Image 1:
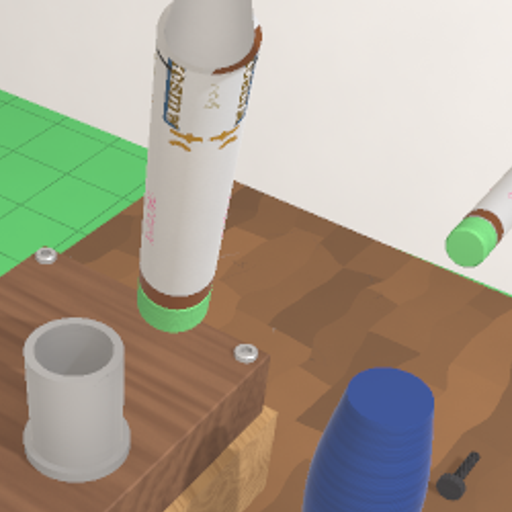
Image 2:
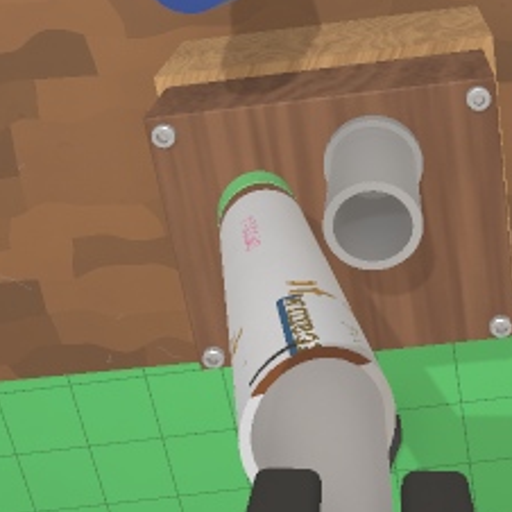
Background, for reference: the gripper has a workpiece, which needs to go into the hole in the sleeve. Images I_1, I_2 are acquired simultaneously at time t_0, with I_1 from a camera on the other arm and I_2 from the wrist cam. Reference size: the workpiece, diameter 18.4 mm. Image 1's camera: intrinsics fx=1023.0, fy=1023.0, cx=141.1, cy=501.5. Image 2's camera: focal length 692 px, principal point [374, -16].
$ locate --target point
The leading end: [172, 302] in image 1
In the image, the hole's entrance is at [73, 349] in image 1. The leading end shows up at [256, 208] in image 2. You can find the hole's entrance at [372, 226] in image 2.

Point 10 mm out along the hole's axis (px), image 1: [72, 317]
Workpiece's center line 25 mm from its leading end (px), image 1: [180, 247]
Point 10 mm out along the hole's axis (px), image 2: [372, 251]
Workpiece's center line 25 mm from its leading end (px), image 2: [266, 242]
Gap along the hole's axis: 3.2 mm
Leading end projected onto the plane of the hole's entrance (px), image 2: [258, 201]
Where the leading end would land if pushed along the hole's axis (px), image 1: [172, 312]

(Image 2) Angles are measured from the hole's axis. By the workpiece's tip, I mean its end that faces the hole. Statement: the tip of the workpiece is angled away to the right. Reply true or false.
false

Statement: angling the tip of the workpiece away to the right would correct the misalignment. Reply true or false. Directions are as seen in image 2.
true

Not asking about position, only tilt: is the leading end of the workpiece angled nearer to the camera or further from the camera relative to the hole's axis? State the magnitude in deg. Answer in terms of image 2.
18.2° further

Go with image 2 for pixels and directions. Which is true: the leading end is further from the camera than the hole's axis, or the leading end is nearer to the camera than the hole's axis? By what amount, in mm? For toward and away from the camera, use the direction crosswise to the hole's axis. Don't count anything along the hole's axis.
2.8 mm nearer

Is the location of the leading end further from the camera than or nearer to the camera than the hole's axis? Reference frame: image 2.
Nearer

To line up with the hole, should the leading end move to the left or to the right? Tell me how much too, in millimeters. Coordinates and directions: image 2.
28.9 mm right
